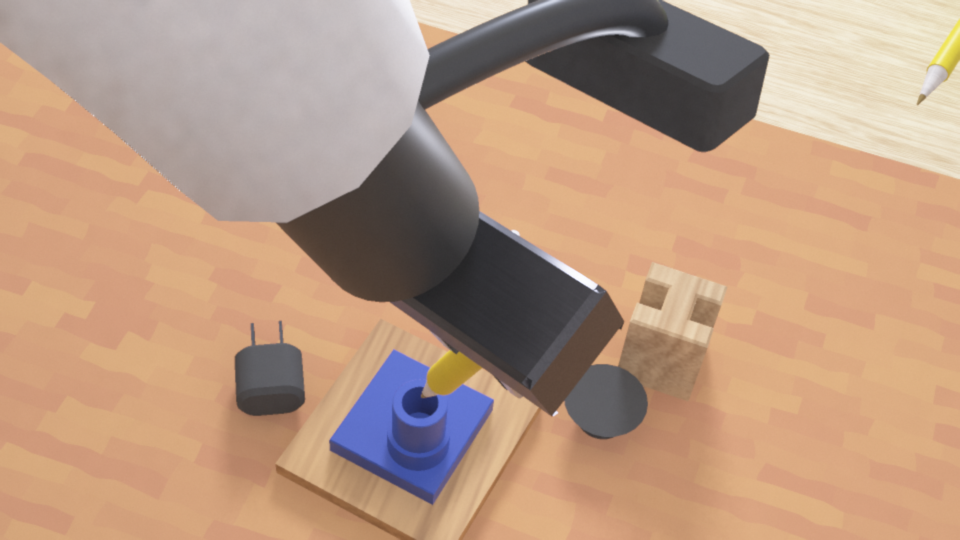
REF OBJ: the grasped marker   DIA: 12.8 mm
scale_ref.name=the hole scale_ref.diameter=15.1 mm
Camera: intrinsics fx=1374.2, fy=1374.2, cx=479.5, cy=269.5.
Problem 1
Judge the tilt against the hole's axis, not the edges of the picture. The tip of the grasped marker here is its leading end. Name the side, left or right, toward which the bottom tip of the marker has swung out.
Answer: left
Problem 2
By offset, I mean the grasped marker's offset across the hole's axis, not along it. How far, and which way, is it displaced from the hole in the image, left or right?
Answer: 0.8 mm right
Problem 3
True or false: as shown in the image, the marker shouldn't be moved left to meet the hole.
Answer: False
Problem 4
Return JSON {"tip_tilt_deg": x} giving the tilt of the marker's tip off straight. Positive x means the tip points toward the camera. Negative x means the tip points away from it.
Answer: {"tip_tilt_deg": -16}
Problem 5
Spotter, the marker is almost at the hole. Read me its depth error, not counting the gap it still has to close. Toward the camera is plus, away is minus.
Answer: +2.2 mm
